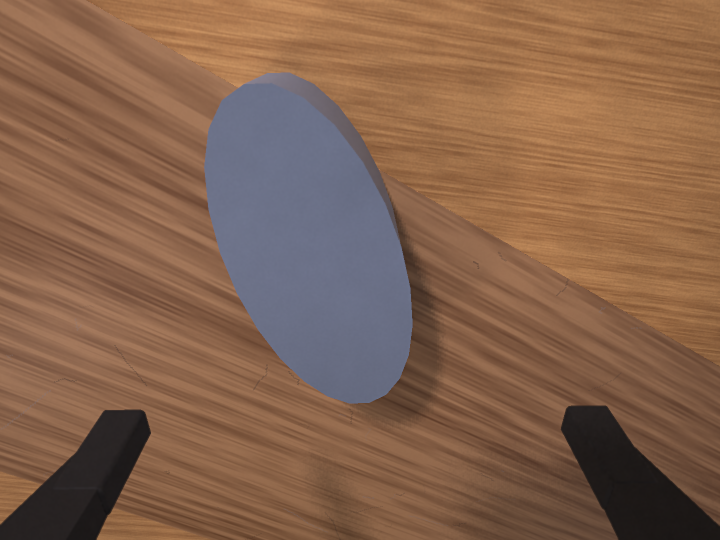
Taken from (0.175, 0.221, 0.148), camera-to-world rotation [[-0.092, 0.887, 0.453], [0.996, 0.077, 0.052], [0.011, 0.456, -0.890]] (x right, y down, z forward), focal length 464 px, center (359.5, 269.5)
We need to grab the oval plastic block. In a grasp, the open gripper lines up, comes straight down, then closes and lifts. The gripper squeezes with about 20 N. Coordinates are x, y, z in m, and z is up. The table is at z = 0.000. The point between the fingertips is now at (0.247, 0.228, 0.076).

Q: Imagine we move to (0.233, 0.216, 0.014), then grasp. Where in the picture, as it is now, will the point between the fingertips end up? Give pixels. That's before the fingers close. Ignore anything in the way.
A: (322, 237)

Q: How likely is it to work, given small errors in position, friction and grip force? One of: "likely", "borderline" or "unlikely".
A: likely
